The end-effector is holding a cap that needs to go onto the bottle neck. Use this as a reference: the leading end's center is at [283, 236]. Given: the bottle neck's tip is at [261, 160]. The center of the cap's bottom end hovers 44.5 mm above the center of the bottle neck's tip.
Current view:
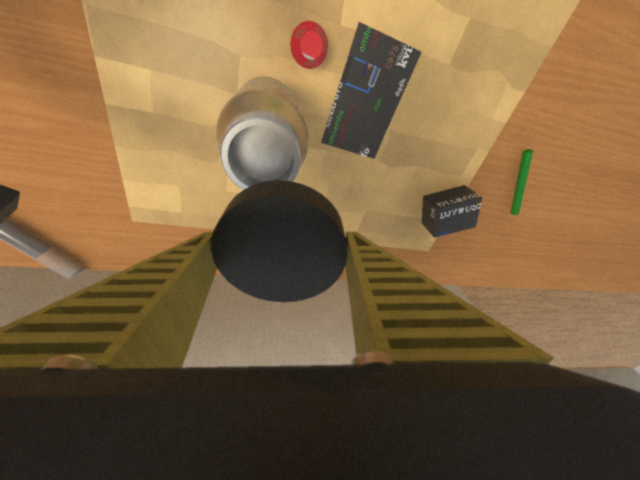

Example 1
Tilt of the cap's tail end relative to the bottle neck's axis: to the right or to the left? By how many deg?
left, 7°

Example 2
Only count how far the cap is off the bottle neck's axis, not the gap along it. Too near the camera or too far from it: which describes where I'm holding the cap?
Too far from it.

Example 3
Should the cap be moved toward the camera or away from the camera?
toward the camera

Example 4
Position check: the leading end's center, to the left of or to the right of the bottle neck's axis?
right

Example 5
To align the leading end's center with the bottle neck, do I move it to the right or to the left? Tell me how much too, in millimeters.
left, 9.2 mm

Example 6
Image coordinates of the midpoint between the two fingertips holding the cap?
[282, 243]

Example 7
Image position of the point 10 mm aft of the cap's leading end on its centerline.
[280, 255]

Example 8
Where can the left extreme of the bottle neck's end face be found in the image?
[221, 156]

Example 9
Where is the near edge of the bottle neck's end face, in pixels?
[261, 119]

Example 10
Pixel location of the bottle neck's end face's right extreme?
[299, 163]

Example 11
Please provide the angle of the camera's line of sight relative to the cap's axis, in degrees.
35°

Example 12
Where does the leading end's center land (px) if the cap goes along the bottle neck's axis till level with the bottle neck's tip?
[281, 182]
